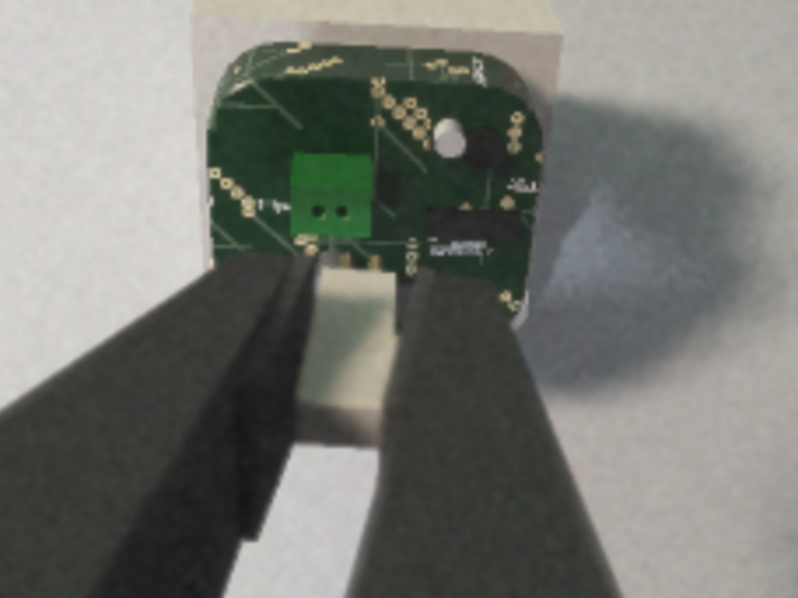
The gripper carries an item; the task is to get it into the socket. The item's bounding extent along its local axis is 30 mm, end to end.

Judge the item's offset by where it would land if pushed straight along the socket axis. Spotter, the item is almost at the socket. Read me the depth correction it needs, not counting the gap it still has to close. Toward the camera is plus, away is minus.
-5.5 mm
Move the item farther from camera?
Yes
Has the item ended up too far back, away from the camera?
No
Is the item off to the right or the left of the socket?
It's off to the right.
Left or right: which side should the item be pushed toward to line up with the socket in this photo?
left
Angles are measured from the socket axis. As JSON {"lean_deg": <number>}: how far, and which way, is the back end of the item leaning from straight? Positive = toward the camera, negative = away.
{"lean_deg": 10}
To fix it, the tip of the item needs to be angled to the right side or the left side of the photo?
It needs to be angled to the left side.
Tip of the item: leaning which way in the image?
Right
